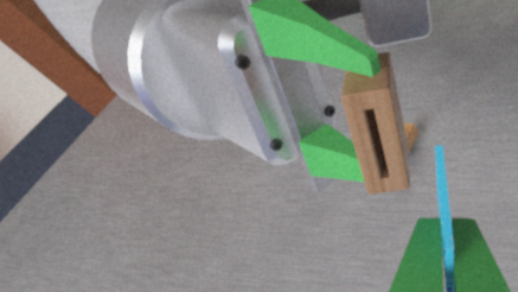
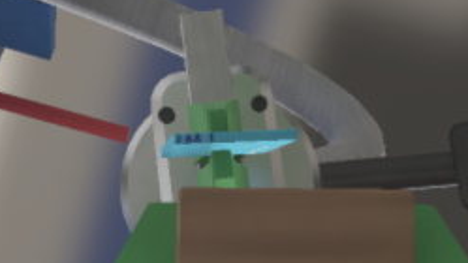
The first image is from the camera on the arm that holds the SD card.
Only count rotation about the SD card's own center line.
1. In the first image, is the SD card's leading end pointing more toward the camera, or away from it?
away
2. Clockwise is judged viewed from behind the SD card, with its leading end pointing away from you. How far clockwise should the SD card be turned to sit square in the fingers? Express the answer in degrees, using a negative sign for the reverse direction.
4
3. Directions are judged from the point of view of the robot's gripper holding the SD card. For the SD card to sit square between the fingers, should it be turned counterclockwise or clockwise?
clockwise
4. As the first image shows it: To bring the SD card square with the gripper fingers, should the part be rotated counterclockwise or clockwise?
clockwise
